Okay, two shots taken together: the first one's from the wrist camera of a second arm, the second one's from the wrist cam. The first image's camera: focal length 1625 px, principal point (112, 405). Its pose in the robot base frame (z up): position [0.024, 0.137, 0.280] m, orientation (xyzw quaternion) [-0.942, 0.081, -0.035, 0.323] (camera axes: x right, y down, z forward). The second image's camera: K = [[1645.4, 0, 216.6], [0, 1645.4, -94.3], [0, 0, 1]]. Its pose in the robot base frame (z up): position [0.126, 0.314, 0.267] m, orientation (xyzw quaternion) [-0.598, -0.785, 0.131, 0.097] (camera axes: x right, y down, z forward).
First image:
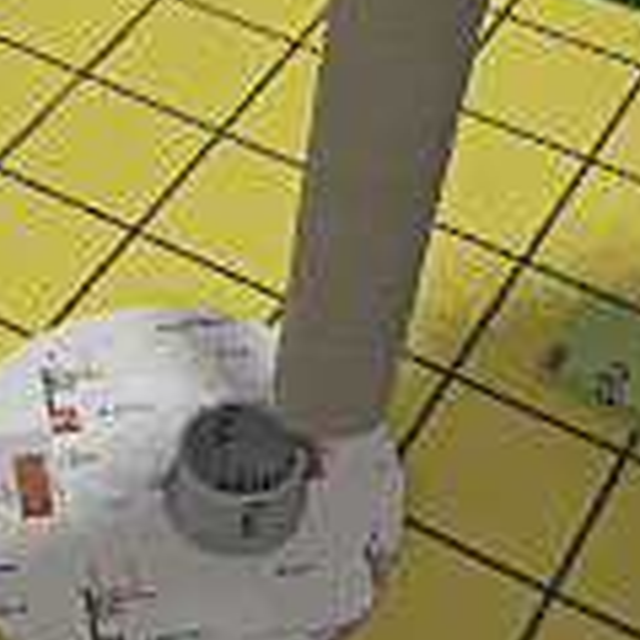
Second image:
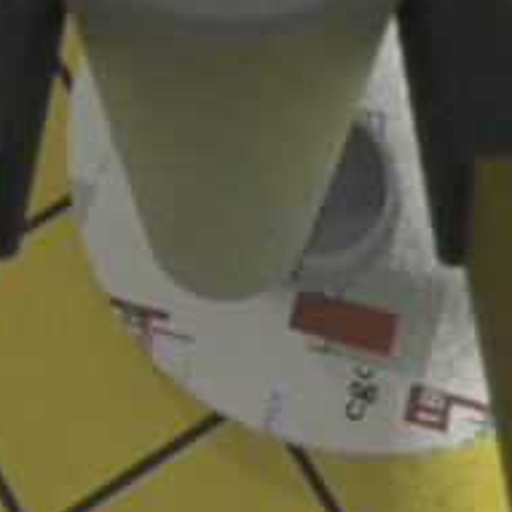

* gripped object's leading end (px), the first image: (331, 392)
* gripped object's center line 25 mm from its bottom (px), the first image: (349, 299)
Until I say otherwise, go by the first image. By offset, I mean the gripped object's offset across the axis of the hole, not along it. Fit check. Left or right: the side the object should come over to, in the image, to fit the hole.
Left
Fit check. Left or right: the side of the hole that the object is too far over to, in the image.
Right
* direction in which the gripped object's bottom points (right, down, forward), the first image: [-0.01, 0.61, 0.79]
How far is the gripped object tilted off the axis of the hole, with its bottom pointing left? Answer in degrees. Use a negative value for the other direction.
0.0
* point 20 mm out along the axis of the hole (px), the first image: (248, 385)
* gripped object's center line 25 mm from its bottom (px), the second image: (227, 186)
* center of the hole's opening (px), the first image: (240, 449)
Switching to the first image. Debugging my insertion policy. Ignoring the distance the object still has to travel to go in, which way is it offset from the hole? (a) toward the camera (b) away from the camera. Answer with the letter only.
a
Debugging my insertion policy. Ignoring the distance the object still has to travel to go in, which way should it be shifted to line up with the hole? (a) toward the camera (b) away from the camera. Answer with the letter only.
b
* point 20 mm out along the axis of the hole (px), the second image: (320, 156)
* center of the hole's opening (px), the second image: (312, 180)
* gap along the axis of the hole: 27.4 mm
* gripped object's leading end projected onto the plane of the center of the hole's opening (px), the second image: (226, 244)
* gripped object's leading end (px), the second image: (227, 217)
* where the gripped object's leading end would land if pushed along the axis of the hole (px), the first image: (314, 480)
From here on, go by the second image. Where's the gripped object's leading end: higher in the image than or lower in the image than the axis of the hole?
lower
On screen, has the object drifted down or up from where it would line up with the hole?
Down
